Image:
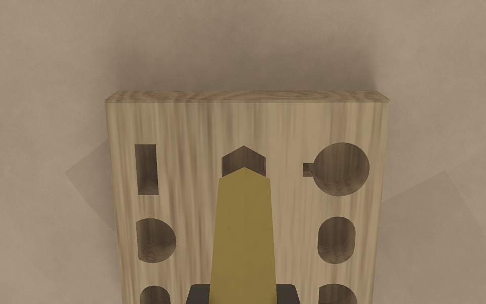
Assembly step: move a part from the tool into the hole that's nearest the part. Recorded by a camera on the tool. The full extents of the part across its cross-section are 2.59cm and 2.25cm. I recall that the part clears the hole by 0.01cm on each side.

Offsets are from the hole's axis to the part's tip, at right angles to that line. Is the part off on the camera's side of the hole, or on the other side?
the camera's side
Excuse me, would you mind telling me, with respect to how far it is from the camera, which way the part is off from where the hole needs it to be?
Too near the camera
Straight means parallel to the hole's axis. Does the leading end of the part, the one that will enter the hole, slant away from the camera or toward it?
toward
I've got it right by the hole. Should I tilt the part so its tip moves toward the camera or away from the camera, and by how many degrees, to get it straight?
Tip away from the camera, 18°
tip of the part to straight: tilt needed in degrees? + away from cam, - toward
+18°
